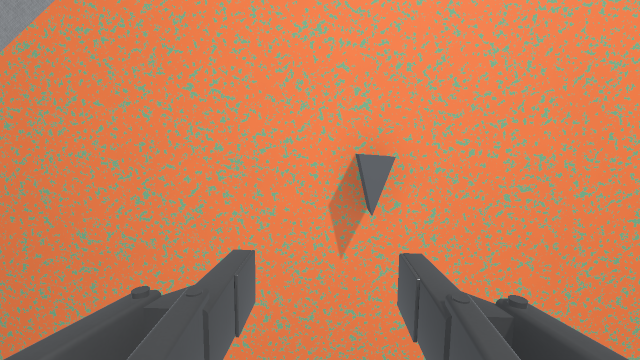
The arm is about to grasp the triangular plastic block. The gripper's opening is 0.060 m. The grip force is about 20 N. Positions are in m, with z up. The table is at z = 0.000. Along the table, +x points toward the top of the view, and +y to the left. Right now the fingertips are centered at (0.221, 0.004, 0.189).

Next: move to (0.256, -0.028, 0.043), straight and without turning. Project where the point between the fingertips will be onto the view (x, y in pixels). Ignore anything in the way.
(362, 169)

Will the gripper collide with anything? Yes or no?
No
